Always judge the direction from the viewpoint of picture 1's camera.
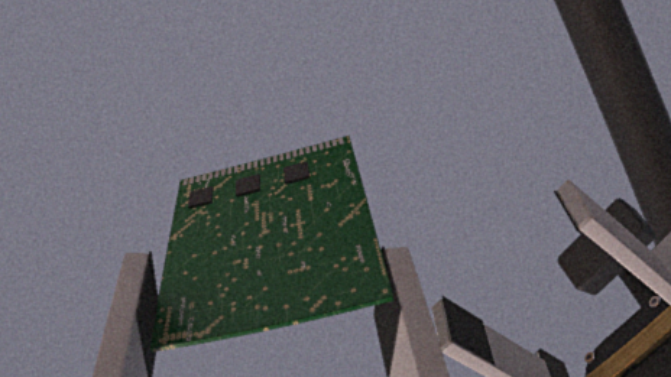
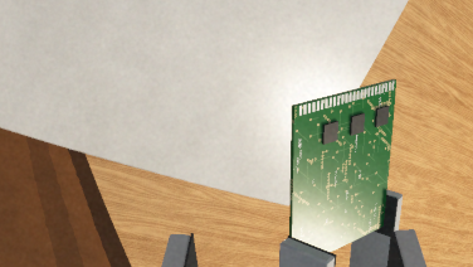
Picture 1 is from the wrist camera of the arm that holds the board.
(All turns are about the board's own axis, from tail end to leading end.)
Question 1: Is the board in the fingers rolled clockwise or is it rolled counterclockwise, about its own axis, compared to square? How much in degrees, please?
16° counterclockwise
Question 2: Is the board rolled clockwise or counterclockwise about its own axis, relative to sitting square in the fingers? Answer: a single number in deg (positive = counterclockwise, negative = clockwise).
16
